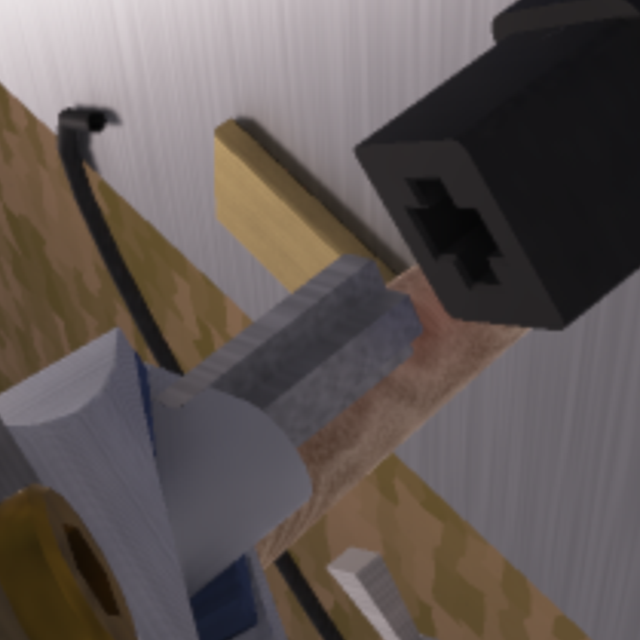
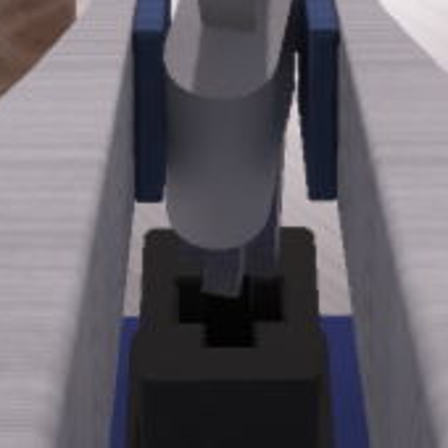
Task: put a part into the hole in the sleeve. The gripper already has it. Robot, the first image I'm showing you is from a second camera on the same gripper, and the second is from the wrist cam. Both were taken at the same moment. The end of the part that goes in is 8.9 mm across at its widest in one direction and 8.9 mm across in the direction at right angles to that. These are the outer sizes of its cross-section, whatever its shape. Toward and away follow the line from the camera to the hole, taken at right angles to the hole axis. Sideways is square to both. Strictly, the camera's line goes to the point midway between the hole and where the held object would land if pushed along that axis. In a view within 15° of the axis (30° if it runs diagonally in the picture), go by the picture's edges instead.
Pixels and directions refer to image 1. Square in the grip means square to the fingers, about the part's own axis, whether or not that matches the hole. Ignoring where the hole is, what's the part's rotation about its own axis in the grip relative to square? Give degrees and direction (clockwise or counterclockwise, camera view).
11° clockwise
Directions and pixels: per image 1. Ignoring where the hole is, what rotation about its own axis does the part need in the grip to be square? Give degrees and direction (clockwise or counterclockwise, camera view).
11° counterclockwise
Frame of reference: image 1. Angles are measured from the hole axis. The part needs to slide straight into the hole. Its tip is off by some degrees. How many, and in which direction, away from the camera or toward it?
4 degrees, away from the camera.
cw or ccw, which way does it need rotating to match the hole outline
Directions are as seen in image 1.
ccw
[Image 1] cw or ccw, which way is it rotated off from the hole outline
cw
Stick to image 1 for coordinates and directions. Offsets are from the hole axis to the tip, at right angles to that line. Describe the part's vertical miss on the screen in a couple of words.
Too far down
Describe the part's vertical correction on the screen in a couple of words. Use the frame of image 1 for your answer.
Move it up
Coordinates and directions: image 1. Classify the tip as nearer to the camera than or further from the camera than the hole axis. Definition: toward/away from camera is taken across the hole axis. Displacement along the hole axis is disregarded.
nearer
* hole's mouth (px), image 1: (454, 235)
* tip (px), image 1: (381, 302)
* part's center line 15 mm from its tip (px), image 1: (239, 413)
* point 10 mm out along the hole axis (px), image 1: (362, 305)
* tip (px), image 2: (229, 255)
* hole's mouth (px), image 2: (229, 300)
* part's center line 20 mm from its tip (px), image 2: (233, 122)
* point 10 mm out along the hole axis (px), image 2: (229, 234)
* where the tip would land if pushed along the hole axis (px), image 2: (229, 317)
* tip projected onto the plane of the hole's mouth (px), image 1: (467, 235)
